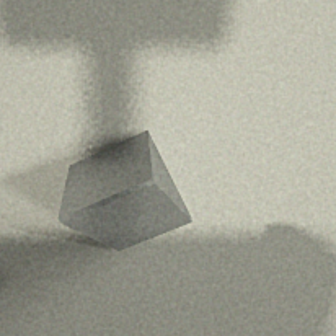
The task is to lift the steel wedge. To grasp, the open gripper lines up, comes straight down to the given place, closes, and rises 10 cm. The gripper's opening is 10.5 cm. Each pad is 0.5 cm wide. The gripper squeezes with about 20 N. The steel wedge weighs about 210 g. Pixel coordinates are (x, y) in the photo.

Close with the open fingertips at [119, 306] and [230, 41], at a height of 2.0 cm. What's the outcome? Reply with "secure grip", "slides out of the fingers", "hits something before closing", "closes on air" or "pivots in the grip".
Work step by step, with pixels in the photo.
Way in: clear.
The fingers overlap it by 0.9 cm from their tips.
They meet a corner or a slope.
That's too steep for friction to hold.
Answer: slides out of the fingers
